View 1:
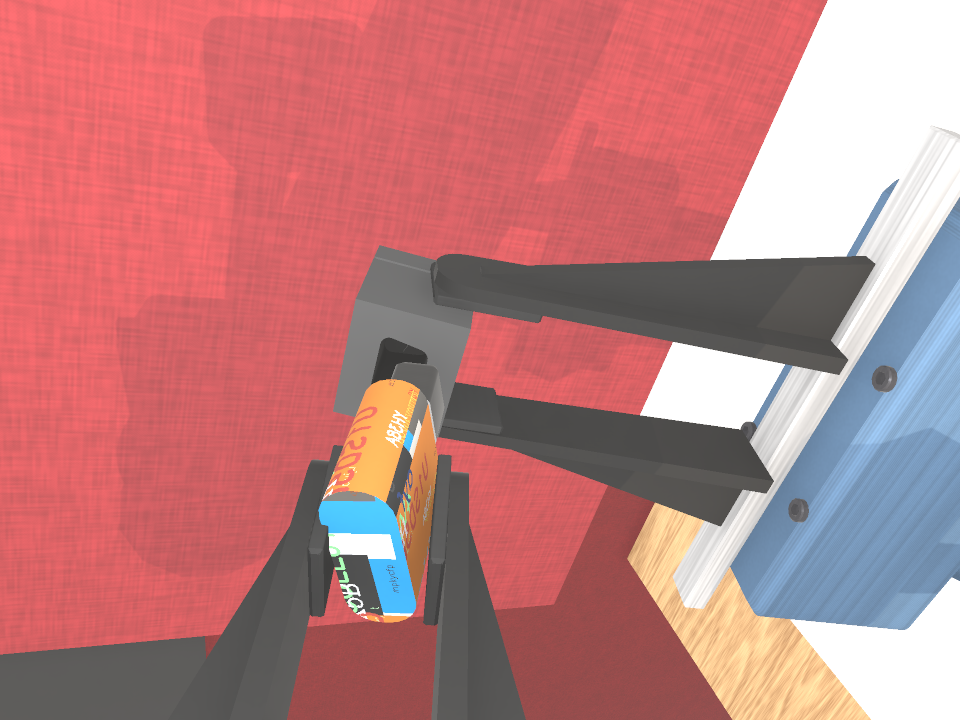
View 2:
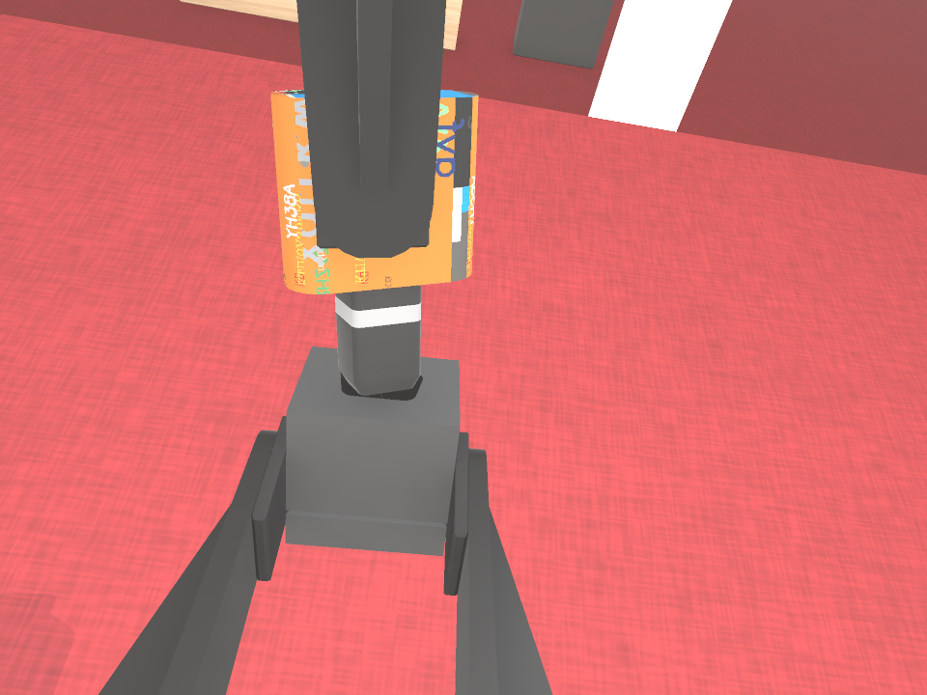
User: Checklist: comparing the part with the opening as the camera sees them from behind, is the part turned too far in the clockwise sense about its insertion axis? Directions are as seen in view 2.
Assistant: No
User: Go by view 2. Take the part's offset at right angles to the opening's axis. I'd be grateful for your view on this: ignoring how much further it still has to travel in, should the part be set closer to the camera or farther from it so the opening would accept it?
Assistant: farther
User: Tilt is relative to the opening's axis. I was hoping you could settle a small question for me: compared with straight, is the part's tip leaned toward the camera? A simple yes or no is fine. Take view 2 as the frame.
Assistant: Yes
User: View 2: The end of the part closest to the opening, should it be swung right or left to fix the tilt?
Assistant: It should be swung left.
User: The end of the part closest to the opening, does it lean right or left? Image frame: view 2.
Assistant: It leans right.
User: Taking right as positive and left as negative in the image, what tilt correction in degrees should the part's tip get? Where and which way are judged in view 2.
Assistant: -5°
